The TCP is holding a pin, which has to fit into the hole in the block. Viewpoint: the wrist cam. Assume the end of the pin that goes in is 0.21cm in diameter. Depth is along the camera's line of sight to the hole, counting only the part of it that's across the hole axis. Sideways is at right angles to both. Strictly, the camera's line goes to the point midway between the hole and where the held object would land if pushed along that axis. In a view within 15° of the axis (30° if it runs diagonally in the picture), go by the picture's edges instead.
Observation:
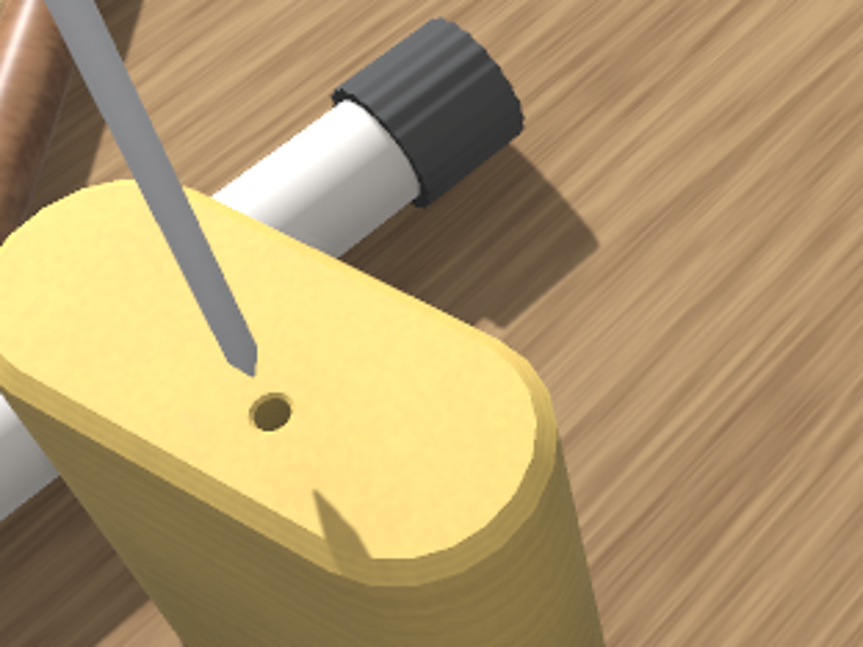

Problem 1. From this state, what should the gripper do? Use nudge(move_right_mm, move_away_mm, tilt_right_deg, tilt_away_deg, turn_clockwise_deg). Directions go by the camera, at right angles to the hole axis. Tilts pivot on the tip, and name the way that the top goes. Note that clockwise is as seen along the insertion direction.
nudge(0.0, -0.1, 0, 0, 0)
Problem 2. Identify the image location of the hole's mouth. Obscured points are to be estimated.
(271, 412)
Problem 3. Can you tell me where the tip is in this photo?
(252, 375)
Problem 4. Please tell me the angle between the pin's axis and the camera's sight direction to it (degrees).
33 degrees
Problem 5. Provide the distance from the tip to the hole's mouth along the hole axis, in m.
0.0054 m
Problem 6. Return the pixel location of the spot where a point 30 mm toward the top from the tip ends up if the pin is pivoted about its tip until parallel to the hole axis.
(125, 114)
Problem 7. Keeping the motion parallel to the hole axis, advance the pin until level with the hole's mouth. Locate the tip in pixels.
(270, 412)
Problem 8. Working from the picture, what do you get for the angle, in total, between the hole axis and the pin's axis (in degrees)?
0 degrees
